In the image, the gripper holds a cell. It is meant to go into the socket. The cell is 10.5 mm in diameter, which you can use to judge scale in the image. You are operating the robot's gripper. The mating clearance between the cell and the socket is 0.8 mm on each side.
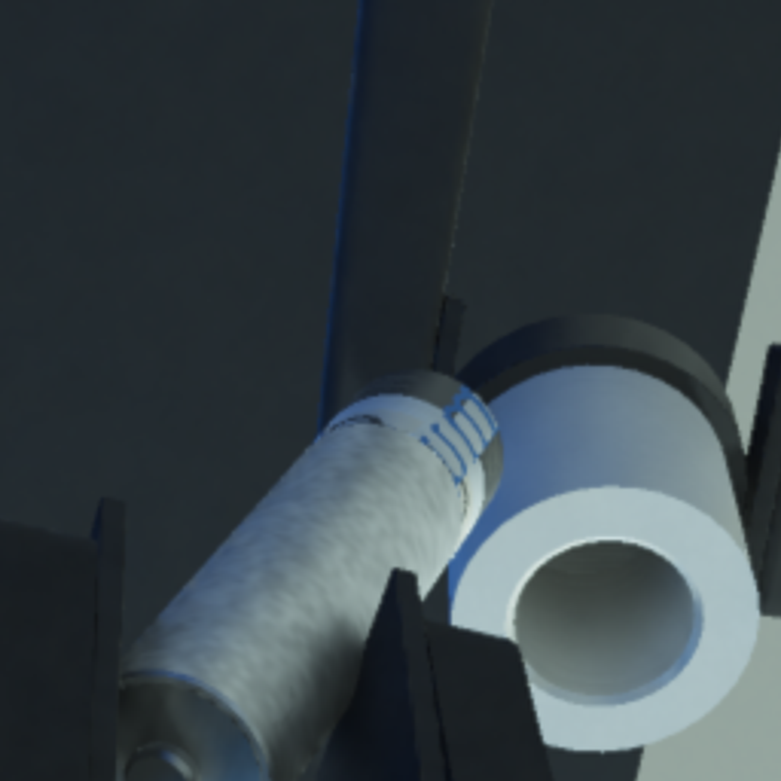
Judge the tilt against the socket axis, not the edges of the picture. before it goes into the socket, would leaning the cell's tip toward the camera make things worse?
no

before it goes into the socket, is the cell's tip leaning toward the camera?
no

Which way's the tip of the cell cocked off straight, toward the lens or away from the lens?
Away

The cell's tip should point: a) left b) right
a

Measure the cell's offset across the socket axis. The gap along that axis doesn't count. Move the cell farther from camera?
Yes

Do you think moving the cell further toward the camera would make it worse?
Yes

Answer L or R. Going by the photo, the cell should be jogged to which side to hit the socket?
R
